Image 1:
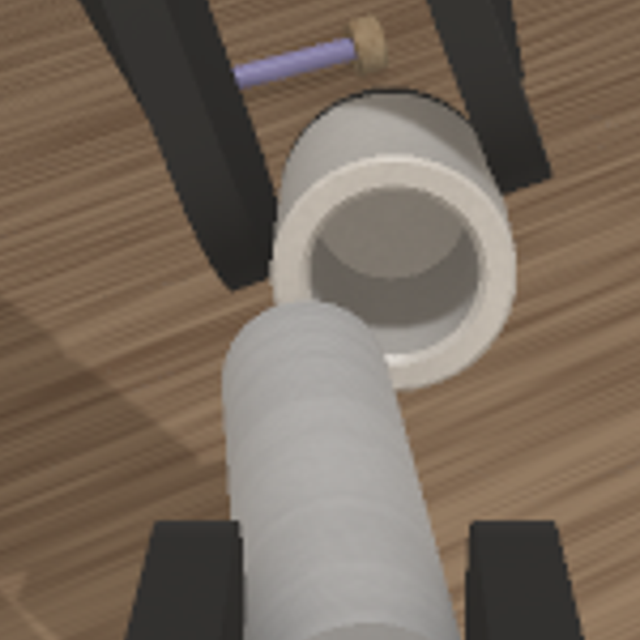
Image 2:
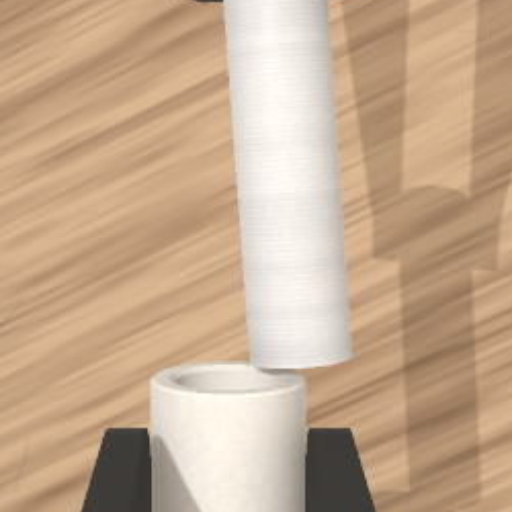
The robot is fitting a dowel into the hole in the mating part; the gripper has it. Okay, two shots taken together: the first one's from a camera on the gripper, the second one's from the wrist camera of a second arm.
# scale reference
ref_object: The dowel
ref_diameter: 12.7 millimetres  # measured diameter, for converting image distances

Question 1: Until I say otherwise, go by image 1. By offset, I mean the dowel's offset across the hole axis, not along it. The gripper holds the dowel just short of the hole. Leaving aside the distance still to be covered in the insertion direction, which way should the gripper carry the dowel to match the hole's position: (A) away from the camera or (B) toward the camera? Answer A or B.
B
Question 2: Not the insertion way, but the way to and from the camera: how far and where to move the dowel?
8 mm closer to the camera
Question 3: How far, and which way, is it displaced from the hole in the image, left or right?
7 mm left
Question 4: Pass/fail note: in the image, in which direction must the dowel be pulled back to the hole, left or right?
Right
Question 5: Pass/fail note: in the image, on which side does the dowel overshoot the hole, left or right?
Left
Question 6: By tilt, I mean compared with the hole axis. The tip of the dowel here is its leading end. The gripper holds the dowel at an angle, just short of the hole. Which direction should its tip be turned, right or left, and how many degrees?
Right, 5 degrees
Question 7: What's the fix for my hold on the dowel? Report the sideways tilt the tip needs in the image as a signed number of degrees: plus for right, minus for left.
5°
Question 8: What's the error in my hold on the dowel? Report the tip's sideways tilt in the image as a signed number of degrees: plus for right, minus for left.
-5°
